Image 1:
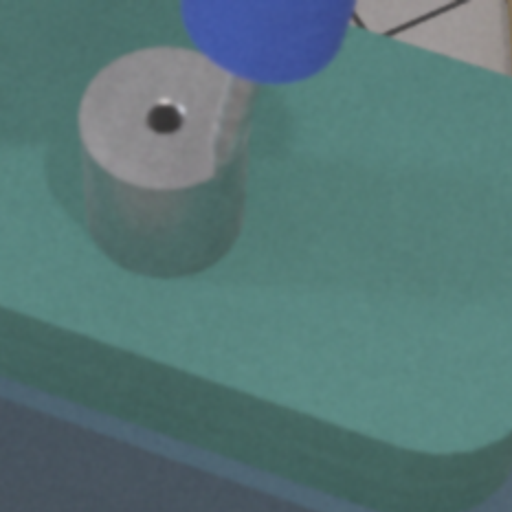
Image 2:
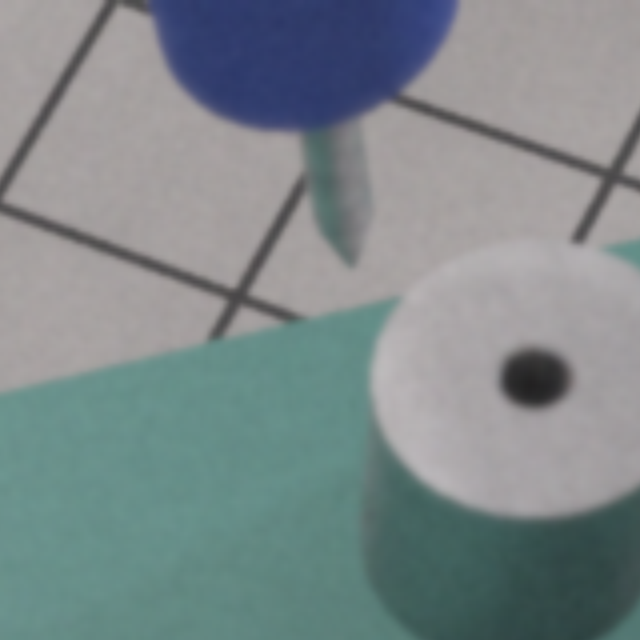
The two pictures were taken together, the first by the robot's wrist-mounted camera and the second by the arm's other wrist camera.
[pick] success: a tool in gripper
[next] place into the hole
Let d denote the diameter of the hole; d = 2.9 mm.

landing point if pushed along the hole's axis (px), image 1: (215, 198)
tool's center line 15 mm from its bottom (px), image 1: (256, 38)
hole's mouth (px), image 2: (535, 376)
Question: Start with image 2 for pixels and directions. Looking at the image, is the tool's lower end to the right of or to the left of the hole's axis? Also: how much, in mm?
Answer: left, 8.0 mm
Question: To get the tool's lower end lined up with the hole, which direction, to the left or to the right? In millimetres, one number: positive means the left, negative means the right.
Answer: -8.0
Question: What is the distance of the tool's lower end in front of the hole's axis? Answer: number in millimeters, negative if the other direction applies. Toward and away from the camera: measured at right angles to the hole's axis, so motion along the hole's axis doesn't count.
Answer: -2.9
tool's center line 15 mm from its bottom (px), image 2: (314, 37)
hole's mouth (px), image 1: (164, 117)
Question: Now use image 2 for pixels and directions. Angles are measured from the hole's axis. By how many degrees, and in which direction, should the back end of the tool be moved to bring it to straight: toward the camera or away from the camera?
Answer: 5°, away from the camera
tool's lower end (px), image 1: (216, 177)
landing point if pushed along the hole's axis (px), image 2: (349, 304)
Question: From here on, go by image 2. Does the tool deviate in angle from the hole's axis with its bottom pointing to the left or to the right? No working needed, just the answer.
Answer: right
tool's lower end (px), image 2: (352, 265)
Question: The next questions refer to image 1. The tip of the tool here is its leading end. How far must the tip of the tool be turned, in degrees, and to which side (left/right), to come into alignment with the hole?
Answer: 9 degrees, right
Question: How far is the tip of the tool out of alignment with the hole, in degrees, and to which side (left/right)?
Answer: 9 degrees, left
